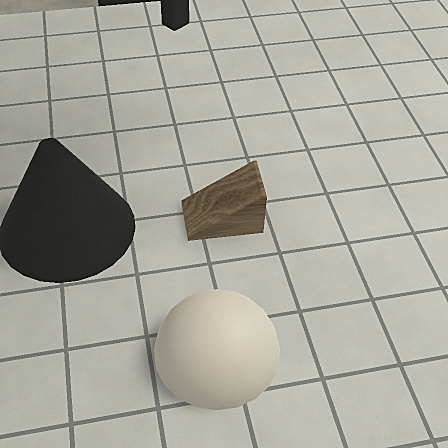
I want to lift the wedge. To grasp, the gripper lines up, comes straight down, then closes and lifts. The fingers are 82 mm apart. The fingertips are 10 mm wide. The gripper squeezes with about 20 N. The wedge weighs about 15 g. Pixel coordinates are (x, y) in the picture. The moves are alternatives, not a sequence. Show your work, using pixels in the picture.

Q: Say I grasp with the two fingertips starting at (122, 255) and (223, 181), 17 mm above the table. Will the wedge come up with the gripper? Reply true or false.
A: Way in: a finger hits the wedge at (238, 169).
Answer: false

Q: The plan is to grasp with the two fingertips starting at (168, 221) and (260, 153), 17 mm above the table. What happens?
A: Way in: clear.
The fingers overlap it by 8 mm from their tips.
They meet a corner or a slope.
That's too steep for friction to hold.
Answer: It slips out of the fingers as they lift.
